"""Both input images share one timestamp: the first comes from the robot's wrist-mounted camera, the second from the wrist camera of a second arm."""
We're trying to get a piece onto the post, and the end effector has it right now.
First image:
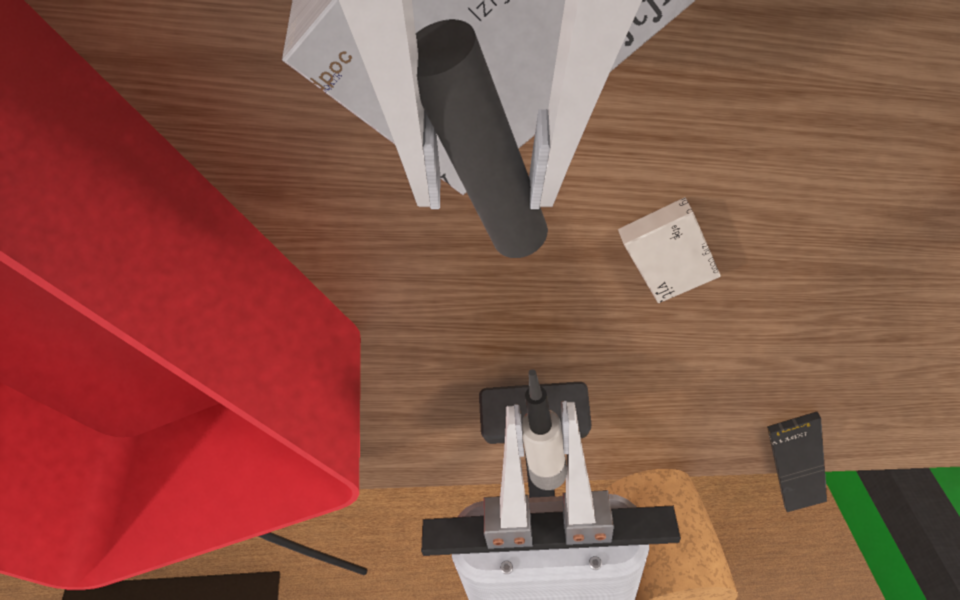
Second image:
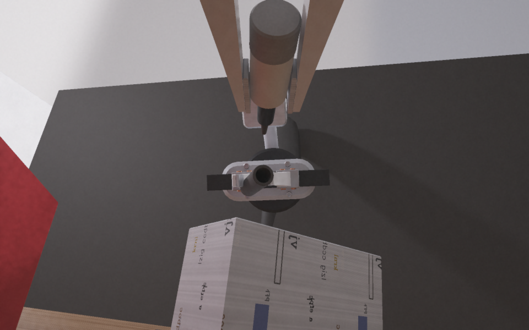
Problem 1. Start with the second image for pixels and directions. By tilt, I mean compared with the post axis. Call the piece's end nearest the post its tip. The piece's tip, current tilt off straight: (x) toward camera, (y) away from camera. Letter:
x
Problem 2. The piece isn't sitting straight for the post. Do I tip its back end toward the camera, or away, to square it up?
Toward
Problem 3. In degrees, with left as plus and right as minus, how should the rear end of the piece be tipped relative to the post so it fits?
-10.2°
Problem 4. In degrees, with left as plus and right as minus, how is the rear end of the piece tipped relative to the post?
+10.2°
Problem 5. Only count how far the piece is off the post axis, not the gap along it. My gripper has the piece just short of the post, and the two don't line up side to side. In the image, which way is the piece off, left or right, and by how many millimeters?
Right, 2.0 mm
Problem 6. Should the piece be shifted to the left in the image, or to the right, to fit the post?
It should be shifted to the left.
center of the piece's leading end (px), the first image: (520, 235)
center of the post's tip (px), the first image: (532, 372)
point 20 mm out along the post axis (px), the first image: (524, 325)
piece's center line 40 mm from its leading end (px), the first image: (453, 83)
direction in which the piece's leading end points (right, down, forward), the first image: [0.30, 0.48, 0.82]
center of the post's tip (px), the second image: (263, 132)
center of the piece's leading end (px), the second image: (263, 175)
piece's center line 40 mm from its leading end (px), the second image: (250, 186)
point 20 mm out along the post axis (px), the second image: (261, 152)
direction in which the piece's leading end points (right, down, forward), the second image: [0.21, -0.20, -0.96]
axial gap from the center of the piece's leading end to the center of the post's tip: 49.3 mm
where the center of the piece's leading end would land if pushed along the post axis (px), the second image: (269, 132)
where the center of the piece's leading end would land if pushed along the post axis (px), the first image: (539, 371)
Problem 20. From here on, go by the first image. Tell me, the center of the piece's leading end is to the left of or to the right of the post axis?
right
